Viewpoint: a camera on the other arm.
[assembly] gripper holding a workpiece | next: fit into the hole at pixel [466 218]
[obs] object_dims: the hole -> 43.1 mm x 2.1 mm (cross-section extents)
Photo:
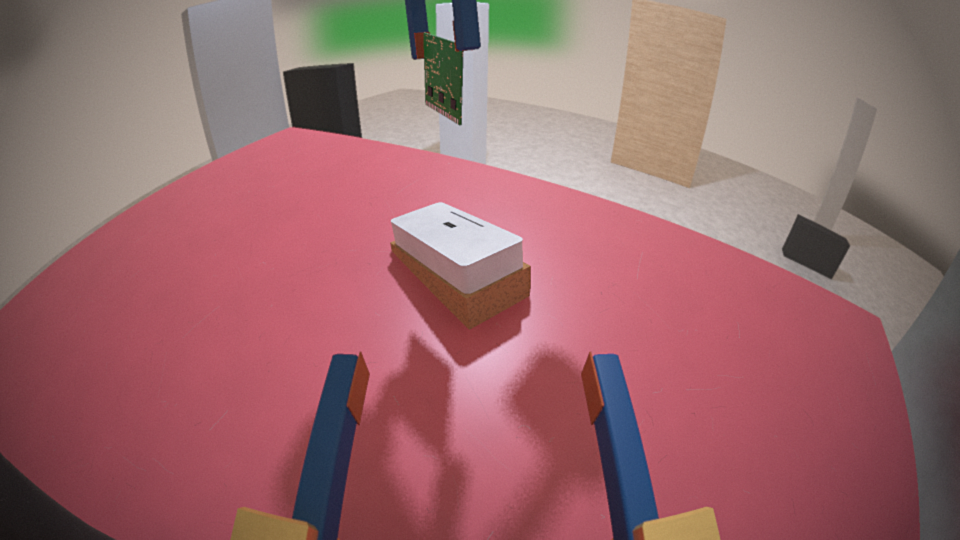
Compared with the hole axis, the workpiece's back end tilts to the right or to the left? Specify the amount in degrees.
right, 6°
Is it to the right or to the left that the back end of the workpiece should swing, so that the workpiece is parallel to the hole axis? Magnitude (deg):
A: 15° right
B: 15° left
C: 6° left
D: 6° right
C
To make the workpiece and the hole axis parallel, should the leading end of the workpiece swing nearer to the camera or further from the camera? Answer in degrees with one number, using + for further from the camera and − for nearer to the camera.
-19
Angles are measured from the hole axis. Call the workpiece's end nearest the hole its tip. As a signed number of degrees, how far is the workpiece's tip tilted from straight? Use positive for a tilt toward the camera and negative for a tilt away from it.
-19°
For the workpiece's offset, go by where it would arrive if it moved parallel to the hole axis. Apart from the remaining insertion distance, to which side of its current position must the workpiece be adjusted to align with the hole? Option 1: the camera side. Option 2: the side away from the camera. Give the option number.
2
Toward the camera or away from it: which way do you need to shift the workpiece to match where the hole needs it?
Away
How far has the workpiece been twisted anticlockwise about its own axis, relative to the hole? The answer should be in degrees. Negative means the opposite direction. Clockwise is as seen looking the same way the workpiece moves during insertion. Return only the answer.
0
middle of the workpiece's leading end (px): (442, 114)
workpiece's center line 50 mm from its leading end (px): (442, 44)
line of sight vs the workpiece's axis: 65°
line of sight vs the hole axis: 67°
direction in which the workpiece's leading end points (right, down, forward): [-0.04, 0.63, 0.77]
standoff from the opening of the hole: 81 mm
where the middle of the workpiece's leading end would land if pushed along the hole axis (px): (455, 221)
